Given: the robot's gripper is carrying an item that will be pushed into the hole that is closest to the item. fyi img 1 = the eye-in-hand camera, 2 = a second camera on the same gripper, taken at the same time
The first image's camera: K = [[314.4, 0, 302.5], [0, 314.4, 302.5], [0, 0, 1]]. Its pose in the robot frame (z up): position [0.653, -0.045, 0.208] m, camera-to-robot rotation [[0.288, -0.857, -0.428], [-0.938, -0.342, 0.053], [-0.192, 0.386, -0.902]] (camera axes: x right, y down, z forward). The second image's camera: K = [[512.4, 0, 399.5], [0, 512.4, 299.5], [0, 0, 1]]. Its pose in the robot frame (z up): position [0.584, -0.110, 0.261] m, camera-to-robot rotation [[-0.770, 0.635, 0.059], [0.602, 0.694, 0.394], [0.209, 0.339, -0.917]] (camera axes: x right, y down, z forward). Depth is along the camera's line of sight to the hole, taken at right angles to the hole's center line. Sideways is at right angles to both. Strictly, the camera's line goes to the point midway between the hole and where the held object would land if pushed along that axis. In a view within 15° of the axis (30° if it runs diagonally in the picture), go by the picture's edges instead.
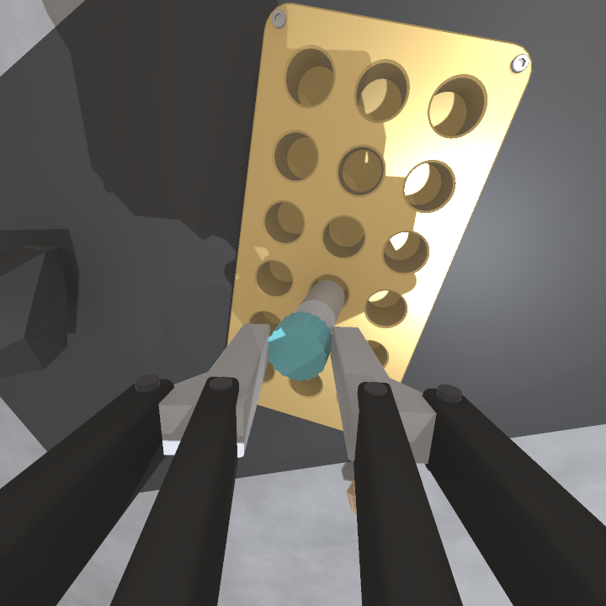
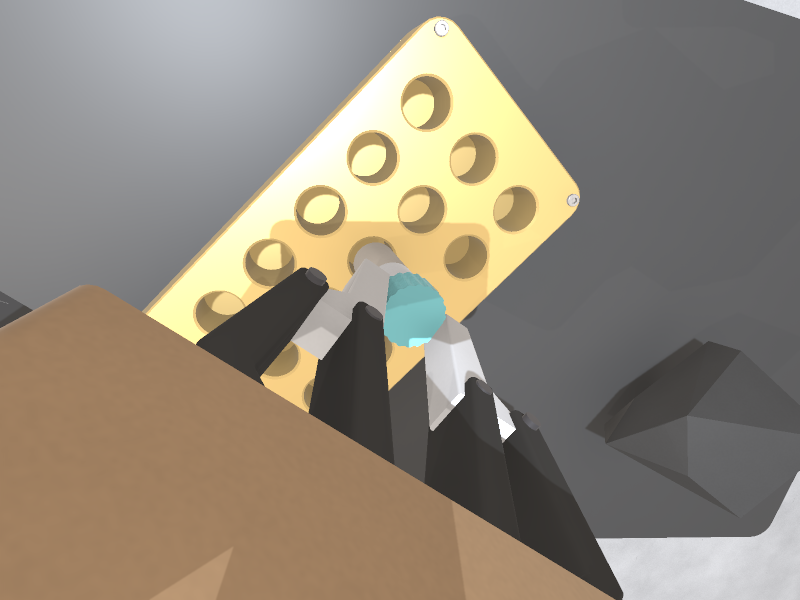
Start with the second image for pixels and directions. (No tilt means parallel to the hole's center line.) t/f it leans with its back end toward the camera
false
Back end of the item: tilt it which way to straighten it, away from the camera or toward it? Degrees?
Toward the camera, 4.1°
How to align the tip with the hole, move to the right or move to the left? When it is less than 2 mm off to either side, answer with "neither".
neither
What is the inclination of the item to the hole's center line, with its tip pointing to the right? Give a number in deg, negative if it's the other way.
-2.0
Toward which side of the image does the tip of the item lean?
Left
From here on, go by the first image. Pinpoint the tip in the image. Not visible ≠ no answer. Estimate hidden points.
(327, 296)
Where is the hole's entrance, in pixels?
(328, 294)
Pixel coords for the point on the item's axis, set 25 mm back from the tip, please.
(315, 318)
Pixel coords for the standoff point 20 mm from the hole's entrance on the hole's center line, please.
(323, 311)
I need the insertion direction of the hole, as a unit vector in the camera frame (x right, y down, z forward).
[0.19, -0.39, 0.90]
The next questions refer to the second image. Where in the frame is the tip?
(373, 262)
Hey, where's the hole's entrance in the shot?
(372, 261)
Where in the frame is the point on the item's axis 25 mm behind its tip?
(390, 284)
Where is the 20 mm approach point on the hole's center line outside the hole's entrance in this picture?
(381, 275)
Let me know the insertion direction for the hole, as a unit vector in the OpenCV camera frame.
[-0.21, -0.34, 0.92]
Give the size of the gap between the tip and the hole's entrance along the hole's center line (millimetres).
1.8
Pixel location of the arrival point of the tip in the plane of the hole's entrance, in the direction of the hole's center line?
(373, 260)
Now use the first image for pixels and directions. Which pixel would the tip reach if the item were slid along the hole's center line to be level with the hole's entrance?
(328, 294)
